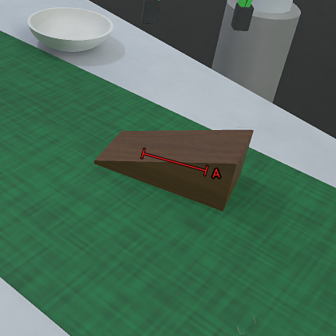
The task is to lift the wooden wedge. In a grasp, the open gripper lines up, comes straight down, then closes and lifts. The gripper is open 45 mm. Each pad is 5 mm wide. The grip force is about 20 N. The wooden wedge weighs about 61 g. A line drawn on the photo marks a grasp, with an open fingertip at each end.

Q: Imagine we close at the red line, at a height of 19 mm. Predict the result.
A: A finger hits the wooden wedge on the way in.
